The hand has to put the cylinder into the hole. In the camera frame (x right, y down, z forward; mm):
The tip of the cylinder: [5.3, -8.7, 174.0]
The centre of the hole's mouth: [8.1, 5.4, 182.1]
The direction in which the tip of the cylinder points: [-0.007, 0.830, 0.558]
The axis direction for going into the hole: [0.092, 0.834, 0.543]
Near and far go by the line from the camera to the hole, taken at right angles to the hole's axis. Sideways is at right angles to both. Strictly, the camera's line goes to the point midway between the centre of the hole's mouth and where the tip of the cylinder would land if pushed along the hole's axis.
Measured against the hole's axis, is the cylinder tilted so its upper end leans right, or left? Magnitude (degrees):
Right, 6 degrees
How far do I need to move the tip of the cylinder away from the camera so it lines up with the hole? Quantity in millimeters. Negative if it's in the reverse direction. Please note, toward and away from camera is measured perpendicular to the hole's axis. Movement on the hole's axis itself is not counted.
-1
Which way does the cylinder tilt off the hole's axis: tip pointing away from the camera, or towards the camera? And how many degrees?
Away, 1 degree
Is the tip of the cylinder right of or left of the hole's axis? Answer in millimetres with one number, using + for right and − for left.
-1
